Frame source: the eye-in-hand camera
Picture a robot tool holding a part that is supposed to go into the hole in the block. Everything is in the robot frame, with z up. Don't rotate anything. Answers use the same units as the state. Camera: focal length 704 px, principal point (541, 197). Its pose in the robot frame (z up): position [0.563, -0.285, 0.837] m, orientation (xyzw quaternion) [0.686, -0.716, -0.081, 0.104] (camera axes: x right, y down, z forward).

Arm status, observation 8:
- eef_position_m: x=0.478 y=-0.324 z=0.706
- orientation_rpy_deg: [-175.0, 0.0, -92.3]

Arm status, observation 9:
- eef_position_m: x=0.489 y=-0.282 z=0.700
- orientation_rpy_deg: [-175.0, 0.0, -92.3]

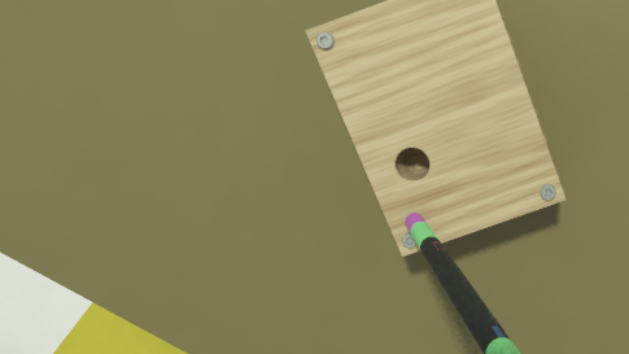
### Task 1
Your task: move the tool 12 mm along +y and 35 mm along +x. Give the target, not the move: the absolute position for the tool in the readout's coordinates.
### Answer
x=0.524 y=-0.270 z=0.700

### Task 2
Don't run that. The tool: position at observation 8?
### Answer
x=0.478 y=-0.324 z=0.706

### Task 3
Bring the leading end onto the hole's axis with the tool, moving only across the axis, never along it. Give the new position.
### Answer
x=0.510 y=-0.283 z=0.700
